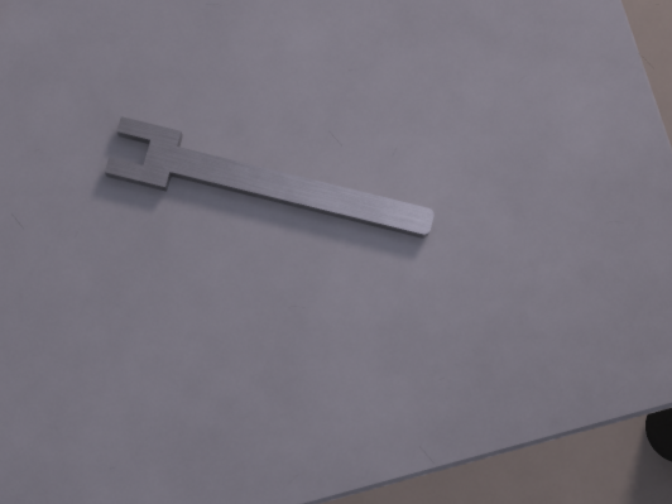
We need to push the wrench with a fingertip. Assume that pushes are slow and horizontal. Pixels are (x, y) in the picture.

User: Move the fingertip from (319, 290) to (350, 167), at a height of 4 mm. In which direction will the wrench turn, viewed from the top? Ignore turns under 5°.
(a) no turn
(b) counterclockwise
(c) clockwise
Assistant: b
